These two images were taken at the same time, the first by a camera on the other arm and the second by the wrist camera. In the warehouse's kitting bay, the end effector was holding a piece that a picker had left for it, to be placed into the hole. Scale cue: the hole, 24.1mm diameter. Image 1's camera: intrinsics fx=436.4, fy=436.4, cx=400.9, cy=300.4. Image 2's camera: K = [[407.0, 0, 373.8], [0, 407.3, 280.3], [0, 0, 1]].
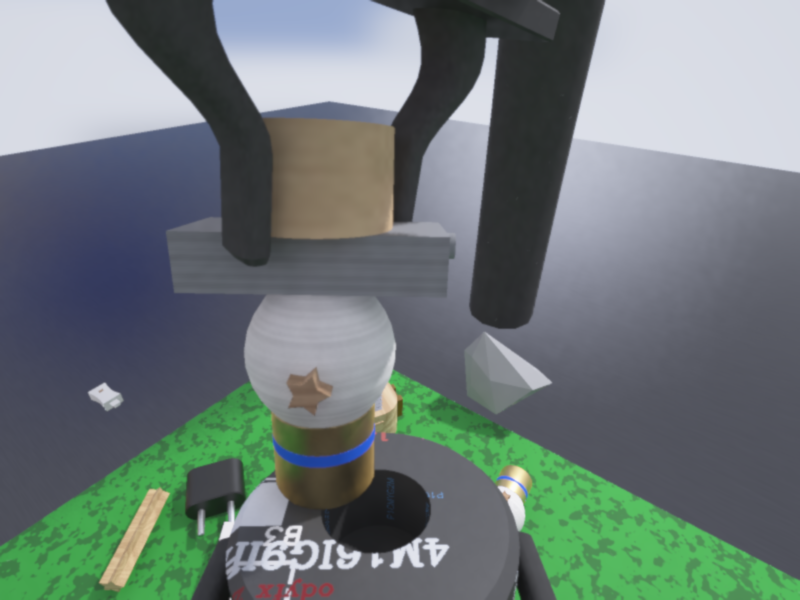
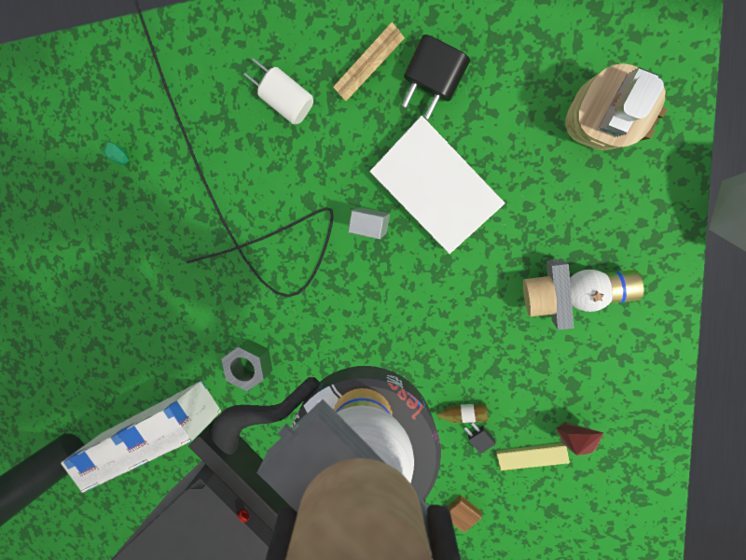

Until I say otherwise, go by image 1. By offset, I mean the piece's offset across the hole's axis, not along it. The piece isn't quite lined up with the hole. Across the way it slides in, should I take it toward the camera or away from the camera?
toward

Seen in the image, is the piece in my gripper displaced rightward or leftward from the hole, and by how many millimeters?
Leftward, 11 mm

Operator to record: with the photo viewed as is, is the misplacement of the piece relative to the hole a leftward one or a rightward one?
Leftward
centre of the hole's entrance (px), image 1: [376, 506]
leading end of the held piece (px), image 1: [326, 474]
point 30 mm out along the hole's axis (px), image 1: [374, 385]
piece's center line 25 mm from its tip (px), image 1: [323, 381]
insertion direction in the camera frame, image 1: [0.00, 0.95, 0.31]
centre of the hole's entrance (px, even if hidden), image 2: [365, 455]
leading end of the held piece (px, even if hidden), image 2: [362, 416]
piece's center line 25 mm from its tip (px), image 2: [361, 448]
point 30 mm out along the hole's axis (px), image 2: [363, 502]
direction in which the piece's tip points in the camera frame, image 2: [-0.02, -0.07, 1.00]
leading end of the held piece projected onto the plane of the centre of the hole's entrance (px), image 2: [362, 416]
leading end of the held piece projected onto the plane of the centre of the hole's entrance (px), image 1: [326, 476]
